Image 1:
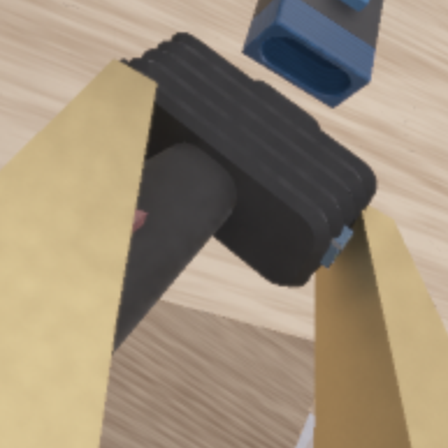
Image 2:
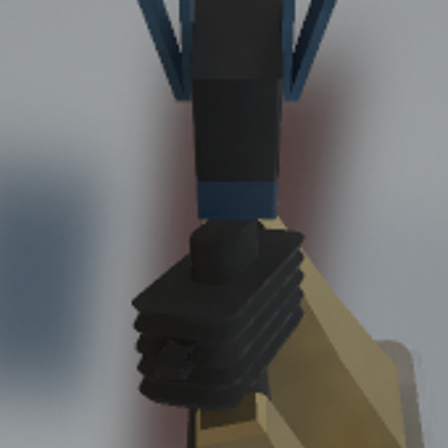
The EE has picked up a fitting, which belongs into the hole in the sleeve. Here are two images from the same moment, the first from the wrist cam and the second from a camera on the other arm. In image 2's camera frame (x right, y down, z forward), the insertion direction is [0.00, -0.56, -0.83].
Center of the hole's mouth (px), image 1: [305, 68]
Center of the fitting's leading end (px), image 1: [282, 114]
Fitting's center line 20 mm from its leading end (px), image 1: [215, 169]
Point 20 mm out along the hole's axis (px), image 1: [285, 154]
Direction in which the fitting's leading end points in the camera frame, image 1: [0.51, -0.38, 0.77]
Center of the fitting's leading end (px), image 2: [223, 225]
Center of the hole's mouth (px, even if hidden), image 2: [237, 172]
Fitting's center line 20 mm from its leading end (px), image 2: [227, 334]
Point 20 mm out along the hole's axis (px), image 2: [237, 258]
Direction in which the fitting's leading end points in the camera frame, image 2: [-0.03, -0.88, -0.47]
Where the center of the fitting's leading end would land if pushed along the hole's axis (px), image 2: [223, 177]
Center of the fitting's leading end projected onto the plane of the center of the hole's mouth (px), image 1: [293, 70]
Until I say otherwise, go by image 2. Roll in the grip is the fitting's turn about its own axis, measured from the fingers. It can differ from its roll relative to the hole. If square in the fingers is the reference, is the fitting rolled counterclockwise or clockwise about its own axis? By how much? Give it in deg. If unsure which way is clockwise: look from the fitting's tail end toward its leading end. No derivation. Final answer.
19.3° counterclockwise
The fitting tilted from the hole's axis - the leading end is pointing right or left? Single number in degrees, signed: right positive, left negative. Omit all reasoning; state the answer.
-1.3
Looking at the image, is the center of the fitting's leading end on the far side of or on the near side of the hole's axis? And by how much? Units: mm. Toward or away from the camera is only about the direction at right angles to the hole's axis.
1.2 mm to the near side
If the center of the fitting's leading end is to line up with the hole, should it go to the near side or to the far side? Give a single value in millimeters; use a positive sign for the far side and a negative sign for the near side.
1.2
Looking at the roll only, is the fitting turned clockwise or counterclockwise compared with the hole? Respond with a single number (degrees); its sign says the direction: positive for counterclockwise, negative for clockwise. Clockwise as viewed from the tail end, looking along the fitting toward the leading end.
19.8
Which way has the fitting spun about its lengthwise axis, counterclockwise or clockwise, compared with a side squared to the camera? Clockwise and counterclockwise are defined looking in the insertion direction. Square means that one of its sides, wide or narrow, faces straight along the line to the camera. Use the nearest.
Counterclockwise
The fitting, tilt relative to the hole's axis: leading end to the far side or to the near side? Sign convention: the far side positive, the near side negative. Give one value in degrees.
27.9
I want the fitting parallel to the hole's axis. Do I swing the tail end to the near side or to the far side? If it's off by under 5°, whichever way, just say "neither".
Far side
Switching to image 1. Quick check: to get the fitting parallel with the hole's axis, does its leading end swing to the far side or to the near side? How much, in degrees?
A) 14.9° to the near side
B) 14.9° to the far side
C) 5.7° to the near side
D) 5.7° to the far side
A
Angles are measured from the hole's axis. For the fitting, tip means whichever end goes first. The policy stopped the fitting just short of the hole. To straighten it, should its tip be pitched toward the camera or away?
Its tip should be pitched toward the camera.
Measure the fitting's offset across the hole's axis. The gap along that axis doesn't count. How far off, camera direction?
1.4 mm too far from the camera.
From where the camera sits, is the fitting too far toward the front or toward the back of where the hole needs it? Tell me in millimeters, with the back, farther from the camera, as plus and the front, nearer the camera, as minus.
+1.4 mm
